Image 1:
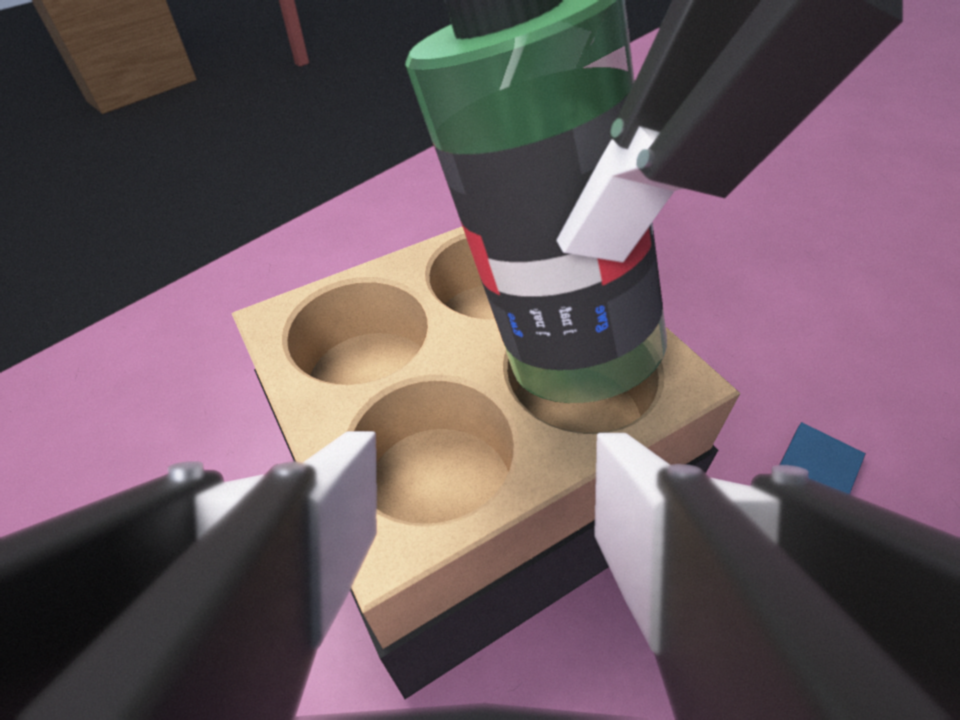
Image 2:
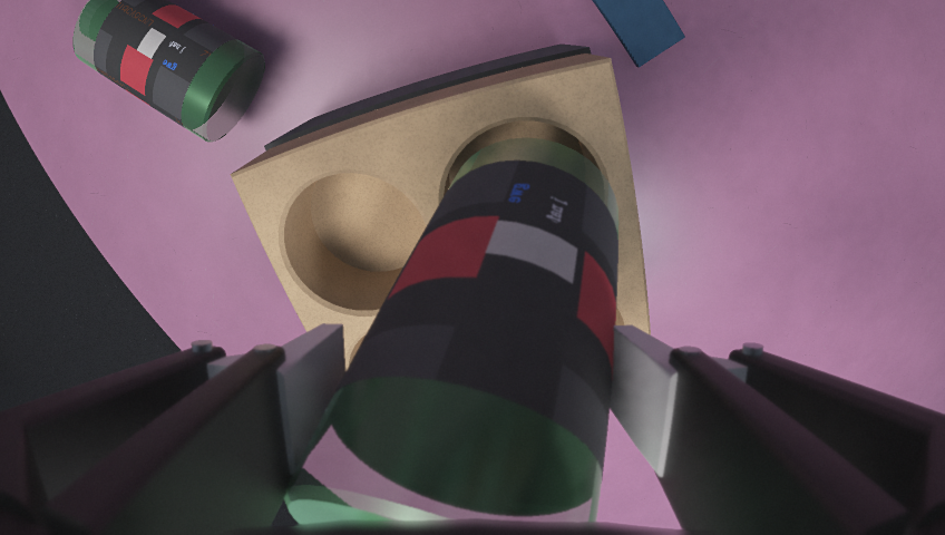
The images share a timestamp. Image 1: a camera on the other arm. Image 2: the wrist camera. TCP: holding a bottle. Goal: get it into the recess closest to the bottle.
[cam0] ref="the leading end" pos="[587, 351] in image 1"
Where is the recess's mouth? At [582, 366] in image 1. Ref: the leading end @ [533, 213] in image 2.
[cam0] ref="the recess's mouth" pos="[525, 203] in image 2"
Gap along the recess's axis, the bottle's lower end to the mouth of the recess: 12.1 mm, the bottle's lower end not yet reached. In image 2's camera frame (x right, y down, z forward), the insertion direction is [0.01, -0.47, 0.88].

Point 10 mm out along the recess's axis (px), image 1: [585, 351]
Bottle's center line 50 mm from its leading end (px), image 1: [563, 250]
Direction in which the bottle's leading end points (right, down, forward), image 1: [0.29, 0.74, 0.60]
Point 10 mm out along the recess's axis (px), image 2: [528, 211]
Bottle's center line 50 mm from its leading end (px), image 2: [507, 304]
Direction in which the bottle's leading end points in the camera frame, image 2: [0.25, -0.63, 0.73]
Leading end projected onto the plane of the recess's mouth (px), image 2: [529, 202]
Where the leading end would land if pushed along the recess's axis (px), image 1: [584, 369]

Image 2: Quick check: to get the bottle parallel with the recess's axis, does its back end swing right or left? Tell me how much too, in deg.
Right, 17°

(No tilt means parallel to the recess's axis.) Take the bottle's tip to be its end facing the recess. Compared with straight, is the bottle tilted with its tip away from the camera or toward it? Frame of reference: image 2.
It's tilted with its tip toward the camera.

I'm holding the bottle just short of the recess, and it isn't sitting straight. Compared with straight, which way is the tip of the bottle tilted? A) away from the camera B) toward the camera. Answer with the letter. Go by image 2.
B
